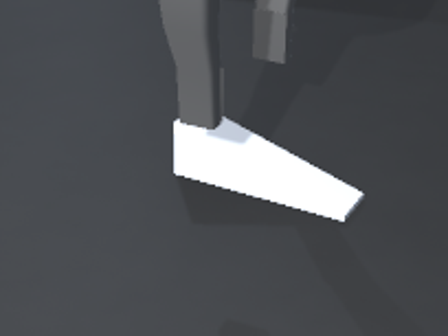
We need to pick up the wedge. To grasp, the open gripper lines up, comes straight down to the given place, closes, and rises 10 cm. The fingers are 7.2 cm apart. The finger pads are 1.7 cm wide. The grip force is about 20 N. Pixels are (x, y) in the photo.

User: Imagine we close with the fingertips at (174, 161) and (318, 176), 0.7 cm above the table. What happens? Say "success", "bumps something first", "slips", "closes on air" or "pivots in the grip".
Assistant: bumps something first
